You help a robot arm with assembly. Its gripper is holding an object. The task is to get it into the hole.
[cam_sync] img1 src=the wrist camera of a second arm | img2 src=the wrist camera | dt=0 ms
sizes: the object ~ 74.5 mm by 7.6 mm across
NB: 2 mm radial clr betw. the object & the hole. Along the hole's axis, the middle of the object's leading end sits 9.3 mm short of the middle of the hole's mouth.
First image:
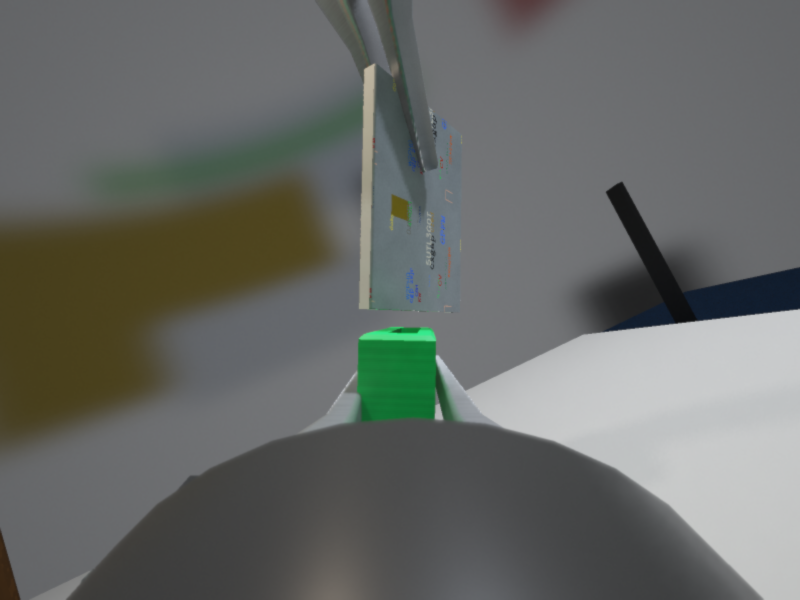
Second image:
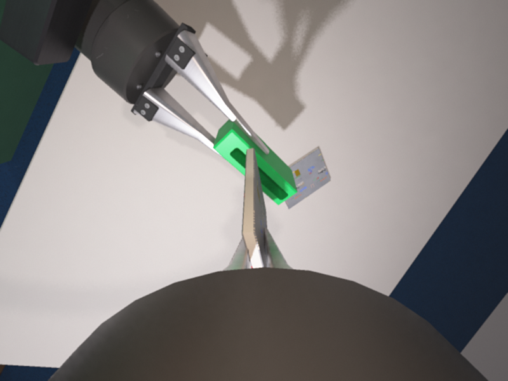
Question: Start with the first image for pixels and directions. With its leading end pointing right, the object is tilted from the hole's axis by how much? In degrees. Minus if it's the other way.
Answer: 0
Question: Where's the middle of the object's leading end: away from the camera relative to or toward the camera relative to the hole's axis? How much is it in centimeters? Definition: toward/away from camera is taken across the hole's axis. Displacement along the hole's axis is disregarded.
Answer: 0.1 cm toward
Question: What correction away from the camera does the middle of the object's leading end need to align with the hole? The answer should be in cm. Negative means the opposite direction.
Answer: 0.1
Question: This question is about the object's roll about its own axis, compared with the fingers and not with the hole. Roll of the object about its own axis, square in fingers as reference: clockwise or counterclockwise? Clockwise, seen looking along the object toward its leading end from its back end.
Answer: counterclockwise
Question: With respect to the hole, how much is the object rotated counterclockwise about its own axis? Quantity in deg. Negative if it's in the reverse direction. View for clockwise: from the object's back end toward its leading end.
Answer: -34
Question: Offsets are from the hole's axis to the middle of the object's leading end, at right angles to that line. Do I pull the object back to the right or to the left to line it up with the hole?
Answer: left
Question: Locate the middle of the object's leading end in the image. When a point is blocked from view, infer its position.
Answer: (417, 311)
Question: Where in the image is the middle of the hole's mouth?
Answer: (408, 329)
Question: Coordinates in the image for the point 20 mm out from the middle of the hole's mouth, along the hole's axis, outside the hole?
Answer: (408, 289)
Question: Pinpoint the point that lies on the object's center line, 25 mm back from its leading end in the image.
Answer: (417, 260)
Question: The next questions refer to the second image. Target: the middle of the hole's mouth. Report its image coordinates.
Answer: (260, 175)
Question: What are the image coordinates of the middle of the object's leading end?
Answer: (257, 182)
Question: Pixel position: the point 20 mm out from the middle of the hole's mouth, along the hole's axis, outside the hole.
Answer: (261, 187)
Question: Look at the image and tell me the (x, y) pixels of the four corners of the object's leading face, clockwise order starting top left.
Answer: (246, 149), (254, 147), (266, 210), (259, 211)
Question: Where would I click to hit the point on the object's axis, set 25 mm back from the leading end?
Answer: (257, 198)
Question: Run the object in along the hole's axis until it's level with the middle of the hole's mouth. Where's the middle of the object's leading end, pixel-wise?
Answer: (256, 177)
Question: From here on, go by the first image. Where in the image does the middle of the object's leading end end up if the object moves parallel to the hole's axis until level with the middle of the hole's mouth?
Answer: (416, 330)
